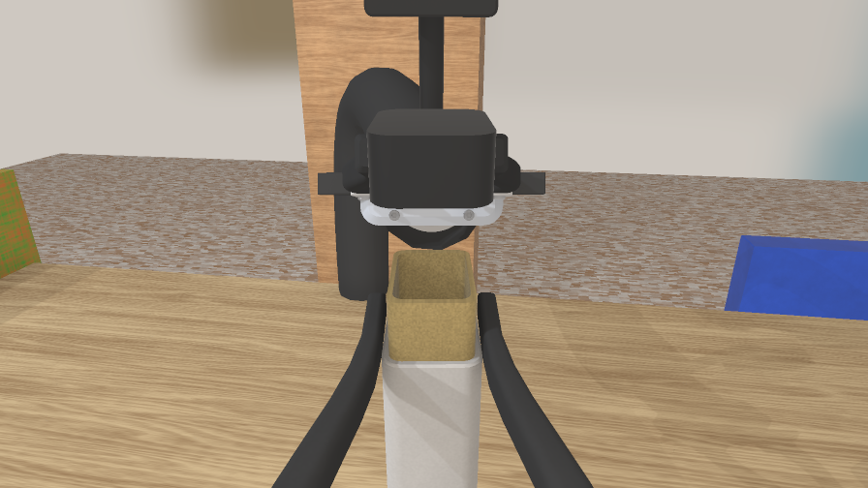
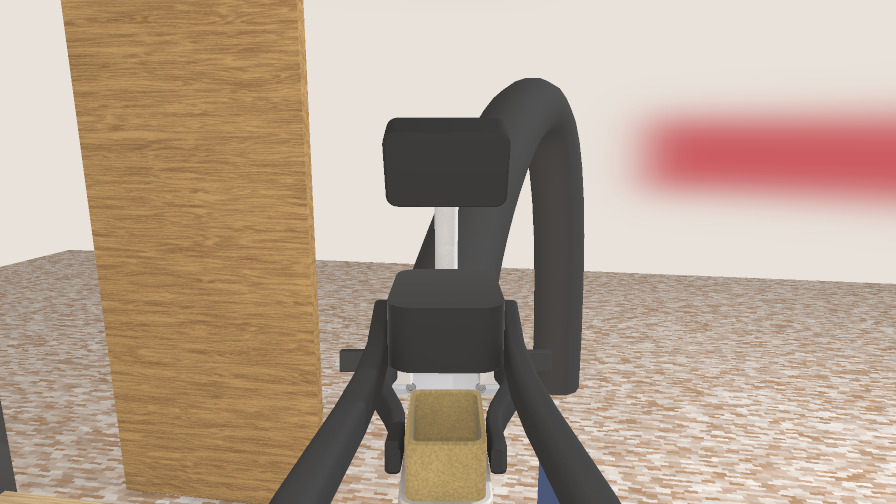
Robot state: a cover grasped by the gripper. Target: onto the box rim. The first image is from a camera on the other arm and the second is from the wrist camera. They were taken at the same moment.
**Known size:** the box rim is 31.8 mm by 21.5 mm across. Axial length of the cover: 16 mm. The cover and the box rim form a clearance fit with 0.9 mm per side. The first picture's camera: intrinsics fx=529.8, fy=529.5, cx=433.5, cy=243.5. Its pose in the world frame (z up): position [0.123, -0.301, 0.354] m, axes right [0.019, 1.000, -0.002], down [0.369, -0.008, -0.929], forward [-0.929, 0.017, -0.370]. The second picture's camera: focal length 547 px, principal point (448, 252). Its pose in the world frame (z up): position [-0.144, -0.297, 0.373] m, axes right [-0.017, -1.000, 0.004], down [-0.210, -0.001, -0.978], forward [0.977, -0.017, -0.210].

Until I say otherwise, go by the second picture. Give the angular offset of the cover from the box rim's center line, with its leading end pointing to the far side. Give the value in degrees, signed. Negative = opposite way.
0
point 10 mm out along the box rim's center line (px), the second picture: (445, 381)
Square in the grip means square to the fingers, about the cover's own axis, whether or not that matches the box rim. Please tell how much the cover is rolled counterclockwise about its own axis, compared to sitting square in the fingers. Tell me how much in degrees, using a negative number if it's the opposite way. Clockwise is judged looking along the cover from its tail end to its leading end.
0
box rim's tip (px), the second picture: (445, 414)
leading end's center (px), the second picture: (445, 343)
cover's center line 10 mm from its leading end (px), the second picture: (445, 307)
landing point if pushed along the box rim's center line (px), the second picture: (445, 421)
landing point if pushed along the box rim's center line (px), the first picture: (431, 267)
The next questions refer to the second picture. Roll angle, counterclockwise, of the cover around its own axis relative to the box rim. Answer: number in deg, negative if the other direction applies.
0
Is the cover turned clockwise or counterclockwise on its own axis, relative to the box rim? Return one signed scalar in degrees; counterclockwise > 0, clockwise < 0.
0
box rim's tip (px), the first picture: (431, 273)
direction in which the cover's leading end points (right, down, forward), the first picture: [0.00, 0.93, 0.38]
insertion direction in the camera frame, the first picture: [0.00, 0.93, 0.38]
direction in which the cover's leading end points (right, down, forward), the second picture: [0.00, 0.98, 0.20]
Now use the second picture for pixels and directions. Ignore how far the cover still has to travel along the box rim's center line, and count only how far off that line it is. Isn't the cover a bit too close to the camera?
Yes
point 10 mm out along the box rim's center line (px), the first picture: (431, 238)
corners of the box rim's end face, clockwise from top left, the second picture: (411, 389), (480, 389), (487, 445), (403, 445)
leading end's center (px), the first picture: (431, 184)
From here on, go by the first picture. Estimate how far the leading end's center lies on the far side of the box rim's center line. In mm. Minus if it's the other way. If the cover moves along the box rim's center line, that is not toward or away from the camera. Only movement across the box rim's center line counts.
3.9
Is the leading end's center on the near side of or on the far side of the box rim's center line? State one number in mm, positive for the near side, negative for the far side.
-3.9
